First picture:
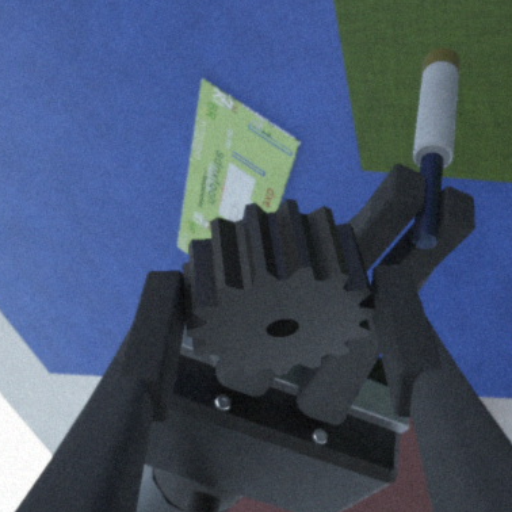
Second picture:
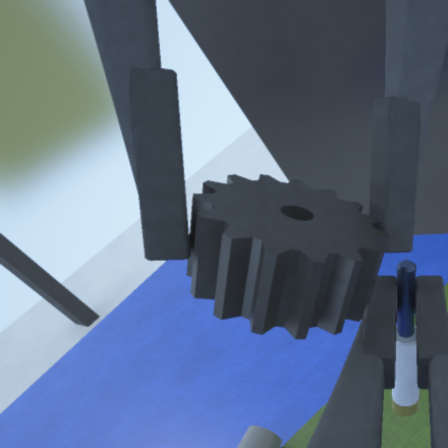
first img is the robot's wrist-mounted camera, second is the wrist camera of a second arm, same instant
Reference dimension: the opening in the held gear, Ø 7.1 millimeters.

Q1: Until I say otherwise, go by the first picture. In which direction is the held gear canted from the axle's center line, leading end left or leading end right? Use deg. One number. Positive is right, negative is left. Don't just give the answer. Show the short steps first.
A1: Leading end at (271, 263)
10 mm back along its center line: (277, 298)
If it were straight, that would be at (262, 299)
The difference has a component of 15.3 px right
At about 4.59 px/mm, that's 15.3 / 4.59 = 3.3 mm
Its tail end leans asin(3.3 / 10) = 19° that way, so its leading end points left
So: -19
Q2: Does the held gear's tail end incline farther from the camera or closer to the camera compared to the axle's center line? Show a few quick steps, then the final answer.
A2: If it were straight, the held gear would be seen about 55° from end-on
It's seen about 51° from end-on
Its tail end leans 55 - 51 = 4° closer to the camera, so its leading end points farther from the camera
So: Closer
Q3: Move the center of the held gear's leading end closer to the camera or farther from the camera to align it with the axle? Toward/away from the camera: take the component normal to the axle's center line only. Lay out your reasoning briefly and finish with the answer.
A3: The first picture: leading end at (271, 263), axle at (424, 244)
The second picture: leading end at (283, 283), axle at (406, 263)
Let g be the gap along the axis, d the offset away from the first picture's camera, and s the offset to the right in the first picture
s ≈ -32.3 mm
In the first picture it looks 6.6 mm out along the axis: 0.78 g + 0.62 d + 0.09 s = 6.6
In the second picture it looks -4.7 mm out along the axis: 0.8 g - 0.57 d + 0.21 s = -4.7
Solving: g = 7.1 mm, d = 6.4 mm
So: Closer
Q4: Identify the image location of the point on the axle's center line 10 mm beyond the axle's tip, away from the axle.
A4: (420, 281)
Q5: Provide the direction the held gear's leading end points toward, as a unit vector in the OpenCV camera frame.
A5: [-0.13, -0.80, 0.59]
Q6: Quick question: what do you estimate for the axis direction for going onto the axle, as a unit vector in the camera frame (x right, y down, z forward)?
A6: [0.21, -0.82, 0.53]
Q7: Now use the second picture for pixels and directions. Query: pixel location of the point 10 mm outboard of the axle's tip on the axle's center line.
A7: (406, 232)
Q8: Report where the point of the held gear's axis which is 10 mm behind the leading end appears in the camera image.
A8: (291, 244)
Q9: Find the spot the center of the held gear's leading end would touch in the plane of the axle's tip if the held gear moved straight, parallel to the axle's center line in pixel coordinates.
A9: (288, 306)
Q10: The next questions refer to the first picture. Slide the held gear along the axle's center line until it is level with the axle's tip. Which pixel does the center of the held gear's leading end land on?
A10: (277, 238)
